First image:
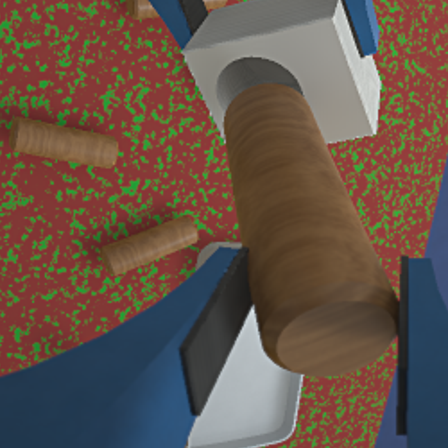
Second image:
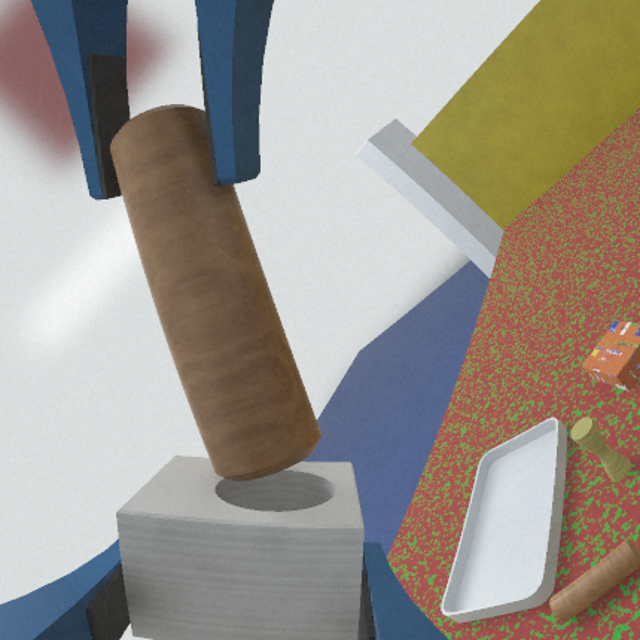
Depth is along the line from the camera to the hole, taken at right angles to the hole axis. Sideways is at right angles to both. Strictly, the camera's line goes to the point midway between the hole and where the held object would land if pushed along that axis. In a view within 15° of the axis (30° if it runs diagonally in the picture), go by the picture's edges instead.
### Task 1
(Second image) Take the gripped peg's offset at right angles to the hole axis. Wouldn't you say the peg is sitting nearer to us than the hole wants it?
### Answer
No
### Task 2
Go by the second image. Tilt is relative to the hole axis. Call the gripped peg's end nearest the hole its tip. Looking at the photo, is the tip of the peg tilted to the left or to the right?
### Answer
To the right.
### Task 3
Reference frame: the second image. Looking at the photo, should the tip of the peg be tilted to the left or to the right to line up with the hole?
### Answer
To the left.
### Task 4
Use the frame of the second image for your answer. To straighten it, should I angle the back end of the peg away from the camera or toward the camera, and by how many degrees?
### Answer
Toward the camera, 3 degrees
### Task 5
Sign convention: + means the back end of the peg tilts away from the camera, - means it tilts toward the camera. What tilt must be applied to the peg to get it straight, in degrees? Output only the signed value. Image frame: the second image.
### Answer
-3
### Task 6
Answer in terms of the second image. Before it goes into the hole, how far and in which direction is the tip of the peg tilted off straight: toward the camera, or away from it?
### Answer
3° toward the camera
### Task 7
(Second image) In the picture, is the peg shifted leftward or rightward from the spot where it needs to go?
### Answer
It's shifted leftward.
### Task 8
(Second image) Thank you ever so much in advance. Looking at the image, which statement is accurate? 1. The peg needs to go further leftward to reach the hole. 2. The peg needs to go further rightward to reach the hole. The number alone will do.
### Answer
2
